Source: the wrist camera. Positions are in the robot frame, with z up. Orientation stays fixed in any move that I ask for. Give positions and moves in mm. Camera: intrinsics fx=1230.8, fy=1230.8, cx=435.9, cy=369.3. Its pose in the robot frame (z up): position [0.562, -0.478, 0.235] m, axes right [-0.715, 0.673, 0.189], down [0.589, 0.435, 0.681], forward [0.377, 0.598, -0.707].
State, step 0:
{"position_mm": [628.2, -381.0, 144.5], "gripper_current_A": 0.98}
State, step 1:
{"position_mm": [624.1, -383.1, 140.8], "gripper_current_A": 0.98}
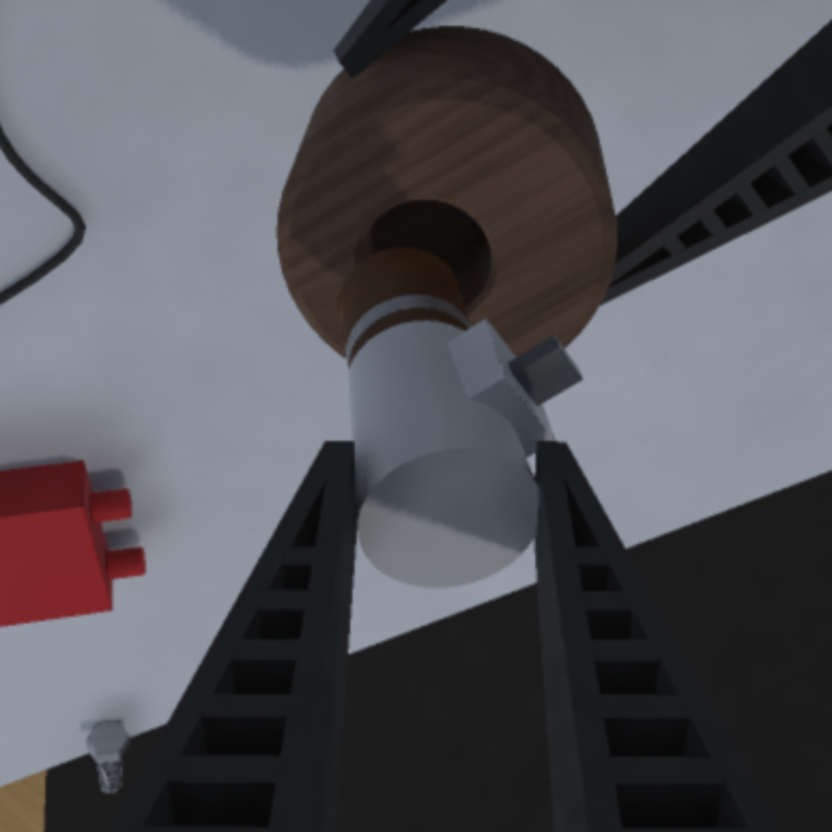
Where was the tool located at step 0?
[628.2, -381.0, 144.5]

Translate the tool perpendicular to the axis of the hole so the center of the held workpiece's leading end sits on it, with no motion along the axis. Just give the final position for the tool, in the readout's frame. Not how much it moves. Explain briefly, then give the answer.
Now at [624.1, -383.1, 140.8]
Move by [-2.7, 2.1, 0.7]
x: 624.1 - 2.7 = 621.4
y: -383.1 + 2.1 = -381.0
z: 140.8 + 0.7 = 141.5
Answer: [621.4, -381.0, 141.5]
